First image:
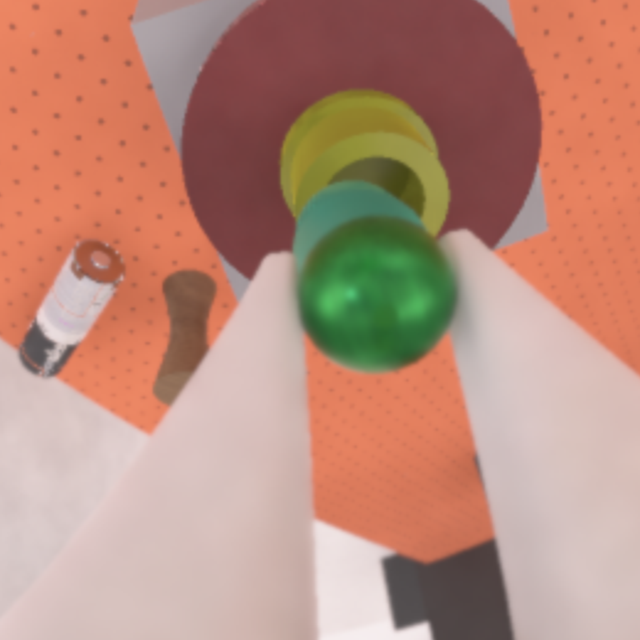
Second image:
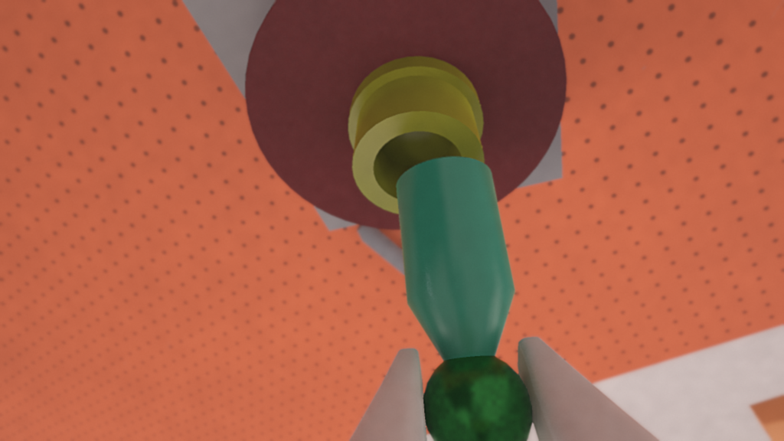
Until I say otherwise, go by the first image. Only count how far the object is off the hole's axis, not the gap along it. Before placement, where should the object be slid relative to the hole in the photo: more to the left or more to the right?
It should be slid more to the right.
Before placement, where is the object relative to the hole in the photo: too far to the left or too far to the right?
It's too far to the left.
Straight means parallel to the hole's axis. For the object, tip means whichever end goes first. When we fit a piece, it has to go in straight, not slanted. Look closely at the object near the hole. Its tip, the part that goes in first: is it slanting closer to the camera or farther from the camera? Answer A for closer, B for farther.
B
